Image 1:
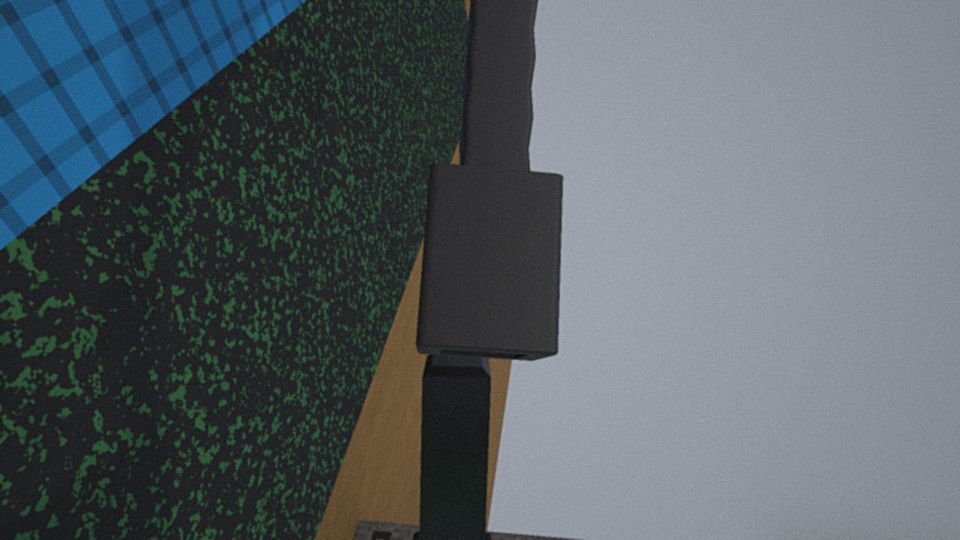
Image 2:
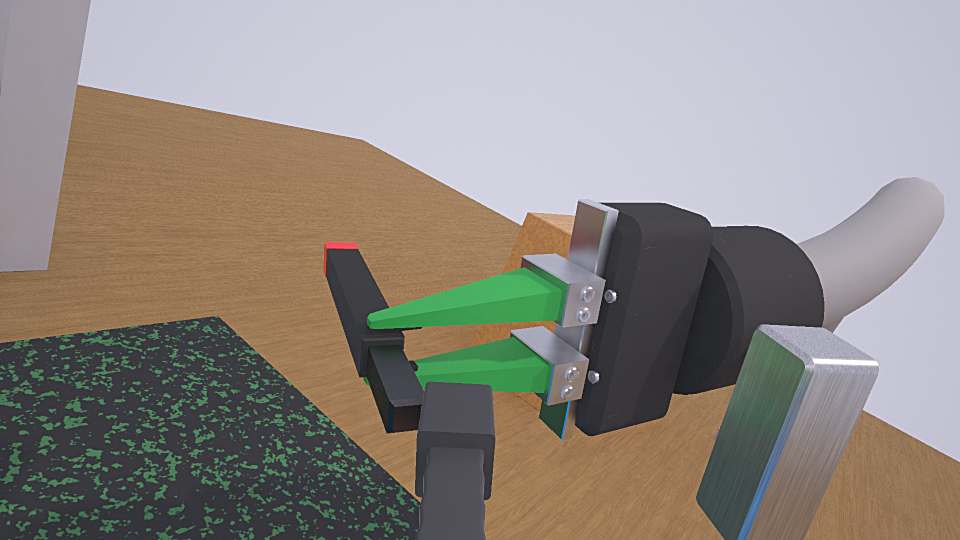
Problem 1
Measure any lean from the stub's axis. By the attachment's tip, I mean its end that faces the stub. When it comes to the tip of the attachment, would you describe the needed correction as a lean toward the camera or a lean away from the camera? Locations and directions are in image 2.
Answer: Toward

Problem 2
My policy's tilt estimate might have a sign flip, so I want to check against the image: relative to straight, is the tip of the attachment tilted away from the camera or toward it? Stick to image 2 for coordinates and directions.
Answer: The tip is tilted away from the camera.

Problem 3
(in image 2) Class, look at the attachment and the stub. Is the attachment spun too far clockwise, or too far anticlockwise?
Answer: anticlockwise

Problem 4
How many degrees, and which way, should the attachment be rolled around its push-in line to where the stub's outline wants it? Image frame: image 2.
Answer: 3° clockwise.

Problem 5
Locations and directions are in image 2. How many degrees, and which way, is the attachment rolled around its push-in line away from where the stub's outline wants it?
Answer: 3° counterclockwise.

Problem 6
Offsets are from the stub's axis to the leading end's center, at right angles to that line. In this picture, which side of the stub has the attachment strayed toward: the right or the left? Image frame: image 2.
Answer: It has strayed toward the right.

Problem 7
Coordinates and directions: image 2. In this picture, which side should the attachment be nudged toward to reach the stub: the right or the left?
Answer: It should be nudged toward the left.

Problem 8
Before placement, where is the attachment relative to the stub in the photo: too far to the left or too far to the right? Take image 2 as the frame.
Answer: It's too far to the right.

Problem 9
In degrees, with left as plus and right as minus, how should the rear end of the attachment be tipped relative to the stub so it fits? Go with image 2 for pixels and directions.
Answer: -17°

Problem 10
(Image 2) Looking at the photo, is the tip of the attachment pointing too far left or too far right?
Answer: It's pointing too far right.
